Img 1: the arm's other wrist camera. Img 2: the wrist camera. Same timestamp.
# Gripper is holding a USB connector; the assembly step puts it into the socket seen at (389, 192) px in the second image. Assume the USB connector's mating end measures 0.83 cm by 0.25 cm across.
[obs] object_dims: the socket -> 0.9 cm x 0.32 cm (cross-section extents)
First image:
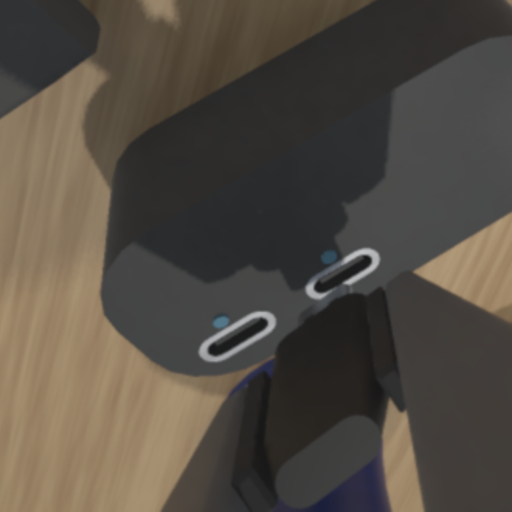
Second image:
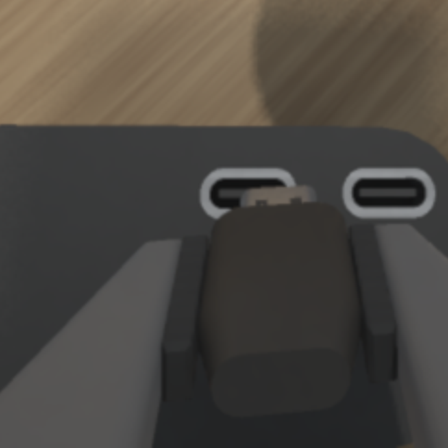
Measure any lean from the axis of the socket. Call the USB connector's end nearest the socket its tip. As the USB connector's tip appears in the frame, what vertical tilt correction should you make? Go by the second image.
Tip tilted down
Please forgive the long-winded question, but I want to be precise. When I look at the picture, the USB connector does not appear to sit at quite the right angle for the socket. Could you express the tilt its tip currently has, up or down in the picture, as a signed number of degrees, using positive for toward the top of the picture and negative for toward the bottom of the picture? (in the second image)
+27°
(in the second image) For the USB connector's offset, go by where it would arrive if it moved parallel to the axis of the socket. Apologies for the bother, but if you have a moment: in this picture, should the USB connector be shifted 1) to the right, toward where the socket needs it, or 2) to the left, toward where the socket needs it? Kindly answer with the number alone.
1
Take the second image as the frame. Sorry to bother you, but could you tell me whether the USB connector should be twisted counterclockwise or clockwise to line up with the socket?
Clockwise
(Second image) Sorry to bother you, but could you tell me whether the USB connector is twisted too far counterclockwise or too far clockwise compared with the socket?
Counterclockwise
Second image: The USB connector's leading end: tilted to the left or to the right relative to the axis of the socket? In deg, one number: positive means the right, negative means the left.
1
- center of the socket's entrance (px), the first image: (237, 336)
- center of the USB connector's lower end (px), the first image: (326, 305)
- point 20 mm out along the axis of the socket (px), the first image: (254, 500)
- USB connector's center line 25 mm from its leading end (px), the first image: (328, 438)
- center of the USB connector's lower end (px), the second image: (278, 197)
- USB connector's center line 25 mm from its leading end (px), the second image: (280, 355)
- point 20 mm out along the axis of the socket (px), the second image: (427, 188)
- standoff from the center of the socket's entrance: 3.4 mm
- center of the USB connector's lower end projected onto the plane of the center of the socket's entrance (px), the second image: (276, 197)
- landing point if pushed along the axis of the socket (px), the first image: (320, 284)
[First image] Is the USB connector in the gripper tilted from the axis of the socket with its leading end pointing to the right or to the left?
right
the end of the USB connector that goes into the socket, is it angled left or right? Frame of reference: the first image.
right
